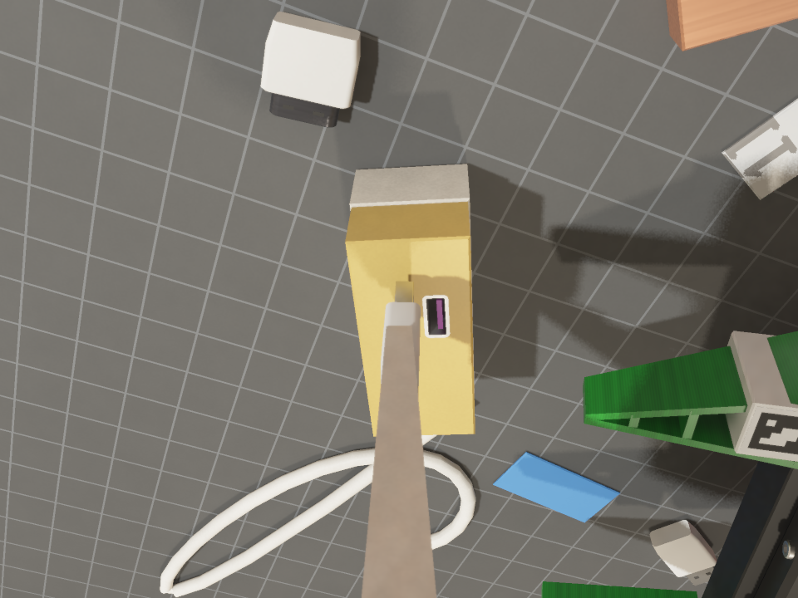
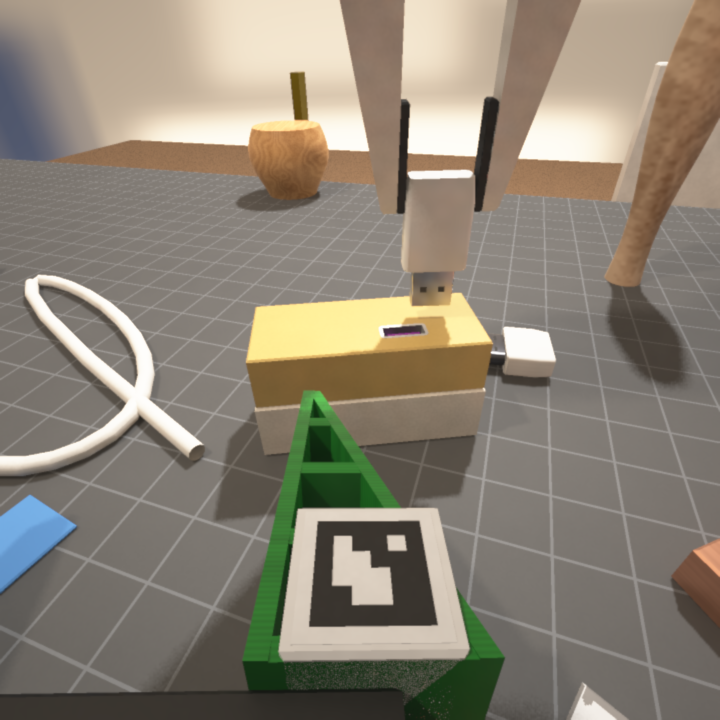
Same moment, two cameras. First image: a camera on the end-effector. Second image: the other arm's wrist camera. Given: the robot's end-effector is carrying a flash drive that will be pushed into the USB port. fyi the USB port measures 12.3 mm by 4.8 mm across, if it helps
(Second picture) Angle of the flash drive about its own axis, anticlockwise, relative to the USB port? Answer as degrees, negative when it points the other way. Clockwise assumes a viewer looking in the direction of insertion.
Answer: -5

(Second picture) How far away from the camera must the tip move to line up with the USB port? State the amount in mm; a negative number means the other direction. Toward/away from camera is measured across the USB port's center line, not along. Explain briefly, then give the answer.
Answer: The second picture: tip at (429, 302), USB port at (403, 330)
The first picture: tip at (404, 300), USB port at (436, 316)
Let g be the gap along the axis, d the offset away from the second picture's camera, and s the offset to the right in the second picture
s ≈ 7.2 mm
In the second picture it looks 8.9 mm out along the axis: 0.84 g + 0.54 d - 0.02 s = 8.9
In the first picture it looks -7.9 mm across the axis (right is positive): -0.98 d + 0.2 s = -7.9
Solving: g = 4.6 mm, d = 9.5 mm
Answer: -9.5

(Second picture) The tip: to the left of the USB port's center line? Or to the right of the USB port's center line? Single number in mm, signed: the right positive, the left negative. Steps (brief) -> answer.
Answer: Tip at (429, 302), USB port at (403, 330)
Gap along the axis ≈ 4.6 mm
Pushed straight in, it lands at (428, 315)
Its miss has a component of 23.8 px to the right
Scale that way ≈ 3.3 px/mm
Offset = 23.8 / 3.3 = 7.2 mm
Answer: 7.2
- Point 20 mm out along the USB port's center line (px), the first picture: (436, 368)
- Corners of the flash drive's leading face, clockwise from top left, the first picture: (395, 280), (414, 280), (413, 319), (395, 318)
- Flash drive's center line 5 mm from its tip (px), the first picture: (404, 312)
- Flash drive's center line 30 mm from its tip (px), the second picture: (438, 202)
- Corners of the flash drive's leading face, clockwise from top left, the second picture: (409, 299), (447, 298), (450, 305), (410, 307)
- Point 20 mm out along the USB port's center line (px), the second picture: (406, 268)
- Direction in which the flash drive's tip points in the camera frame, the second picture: [0.02, 0.80, 0.60]
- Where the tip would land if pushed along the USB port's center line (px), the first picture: (405, 289)

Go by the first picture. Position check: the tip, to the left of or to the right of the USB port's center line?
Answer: Left

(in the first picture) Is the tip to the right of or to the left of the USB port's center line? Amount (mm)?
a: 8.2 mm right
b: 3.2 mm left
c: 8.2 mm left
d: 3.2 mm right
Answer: c
